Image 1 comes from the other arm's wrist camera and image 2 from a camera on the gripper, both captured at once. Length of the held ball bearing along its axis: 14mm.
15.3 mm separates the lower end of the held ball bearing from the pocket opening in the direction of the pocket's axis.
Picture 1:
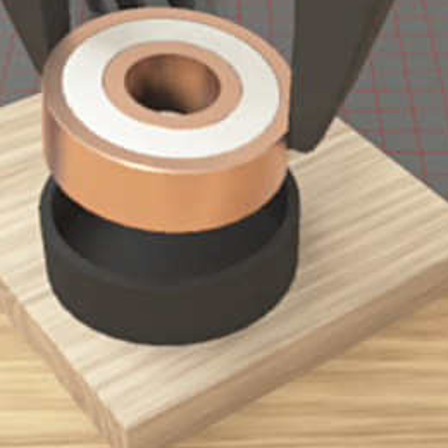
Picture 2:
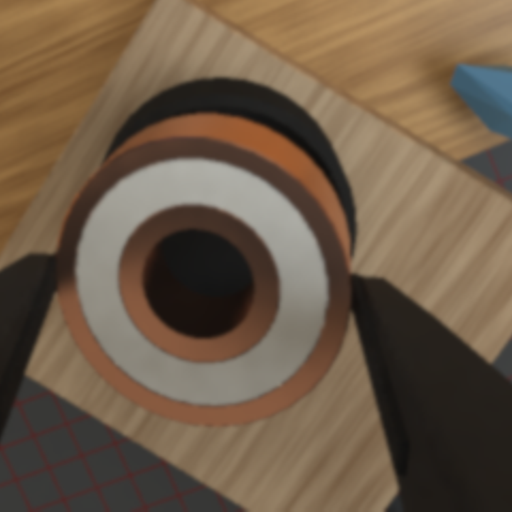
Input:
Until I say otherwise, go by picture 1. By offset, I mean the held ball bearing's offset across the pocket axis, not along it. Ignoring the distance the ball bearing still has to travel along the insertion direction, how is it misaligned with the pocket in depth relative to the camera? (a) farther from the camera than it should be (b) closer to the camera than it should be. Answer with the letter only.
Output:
b
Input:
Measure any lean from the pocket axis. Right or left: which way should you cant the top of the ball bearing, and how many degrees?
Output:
Left, 7 degrees
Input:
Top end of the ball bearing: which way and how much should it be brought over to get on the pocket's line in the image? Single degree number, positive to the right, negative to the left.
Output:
-7°
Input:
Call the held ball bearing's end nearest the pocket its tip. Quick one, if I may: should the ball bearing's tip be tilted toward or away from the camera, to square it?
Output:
Toward
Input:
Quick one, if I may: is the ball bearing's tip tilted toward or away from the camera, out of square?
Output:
Away
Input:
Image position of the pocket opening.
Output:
(170, 197)
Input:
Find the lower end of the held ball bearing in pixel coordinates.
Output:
(166, 143)
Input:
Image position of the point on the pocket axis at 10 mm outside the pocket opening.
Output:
(168, 155)
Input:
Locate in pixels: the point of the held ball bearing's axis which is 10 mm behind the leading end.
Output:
(171, 100)
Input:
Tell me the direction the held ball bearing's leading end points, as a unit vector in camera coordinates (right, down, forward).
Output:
[-0.14, 0.71, 0.69]
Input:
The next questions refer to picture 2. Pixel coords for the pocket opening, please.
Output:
(220, 226)
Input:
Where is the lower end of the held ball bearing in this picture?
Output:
(212, 247)
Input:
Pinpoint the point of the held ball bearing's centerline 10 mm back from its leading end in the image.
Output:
(201, 273)
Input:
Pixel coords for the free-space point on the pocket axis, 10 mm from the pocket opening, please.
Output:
(220, 250)
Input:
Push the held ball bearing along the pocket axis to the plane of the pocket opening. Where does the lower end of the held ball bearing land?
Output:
(213, 211)
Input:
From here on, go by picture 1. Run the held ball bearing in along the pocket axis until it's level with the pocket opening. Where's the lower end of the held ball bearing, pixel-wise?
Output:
(170, 208)
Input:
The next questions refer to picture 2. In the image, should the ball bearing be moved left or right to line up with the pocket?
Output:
Right
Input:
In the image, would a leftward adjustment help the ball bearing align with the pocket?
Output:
No
